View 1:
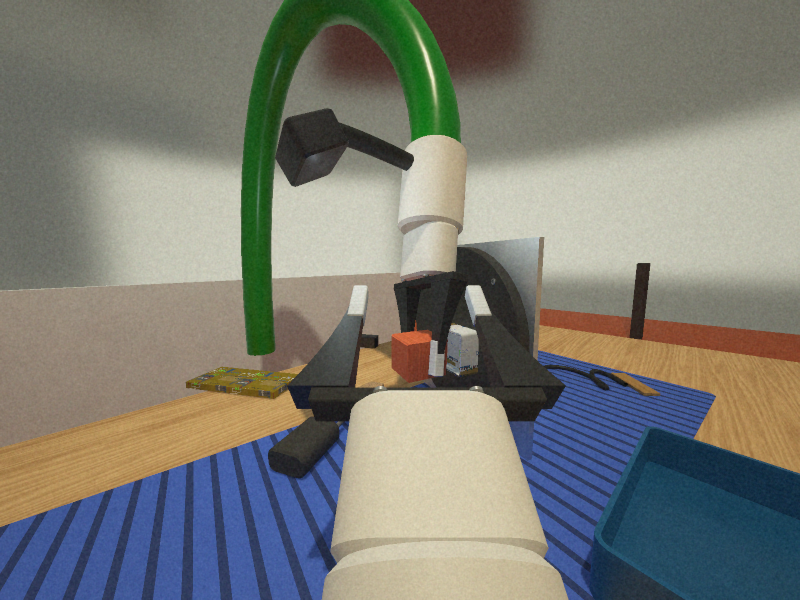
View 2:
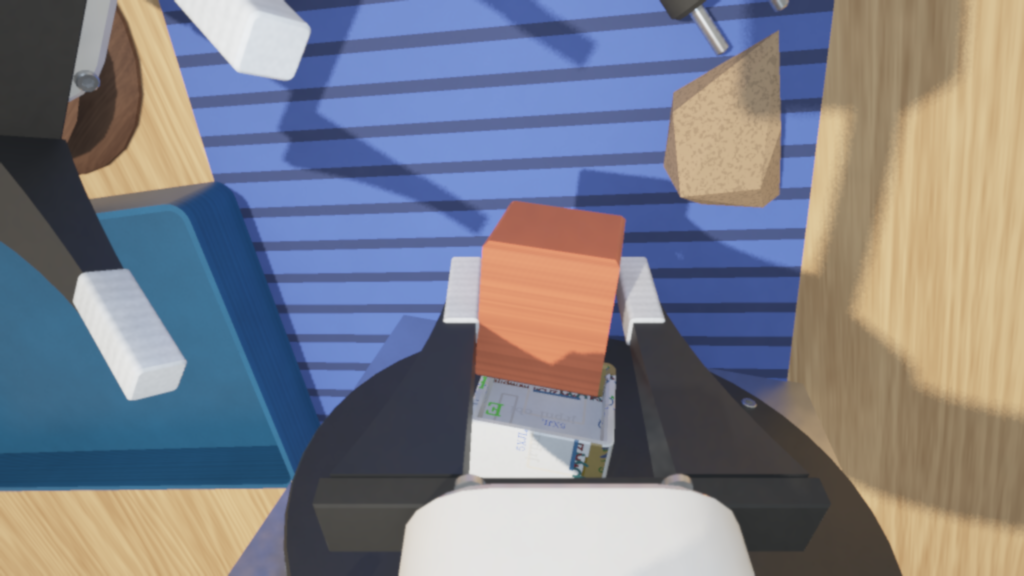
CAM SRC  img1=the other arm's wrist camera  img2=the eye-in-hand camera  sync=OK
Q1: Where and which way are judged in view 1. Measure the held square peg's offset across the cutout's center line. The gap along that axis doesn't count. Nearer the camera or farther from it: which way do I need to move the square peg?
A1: Farther from it.
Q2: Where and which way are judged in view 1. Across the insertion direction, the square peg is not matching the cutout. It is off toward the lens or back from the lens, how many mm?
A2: Toward the lens, 2.4 mm.
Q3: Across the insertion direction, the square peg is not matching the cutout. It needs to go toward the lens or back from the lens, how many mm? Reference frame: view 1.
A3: Back from the lens, 2.4 mm.
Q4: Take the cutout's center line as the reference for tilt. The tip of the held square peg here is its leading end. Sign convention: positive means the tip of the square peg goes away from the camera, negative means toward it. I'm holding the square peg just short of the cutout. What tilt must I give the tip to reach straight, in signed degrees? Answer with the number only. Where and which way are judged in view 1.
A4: -2
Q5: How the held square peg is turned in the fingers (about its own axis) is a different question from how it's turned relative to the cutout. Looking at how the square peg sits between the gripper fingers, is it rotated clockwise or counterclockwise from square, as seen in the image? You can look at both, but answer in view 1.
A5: Clockwise
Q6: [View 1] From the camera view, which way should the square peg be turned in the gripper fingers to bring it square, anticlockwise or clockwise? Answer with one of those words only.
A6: anticlockwise
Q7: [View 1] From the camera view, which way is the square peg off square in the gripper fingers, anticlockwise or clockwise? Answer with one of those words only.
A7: clockwise
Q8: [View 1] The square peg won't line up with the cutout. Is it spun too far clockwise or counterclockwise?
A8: It's spun 2° too far clockwise.
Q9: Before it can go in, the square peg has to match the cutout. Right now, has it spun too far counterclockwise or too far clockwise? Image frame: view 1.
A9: clockwise
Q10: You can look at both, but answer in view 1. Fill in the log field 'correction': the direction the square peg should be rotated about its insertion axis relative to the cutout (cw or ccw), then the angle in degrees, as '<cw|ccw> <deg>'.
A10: ccw 2
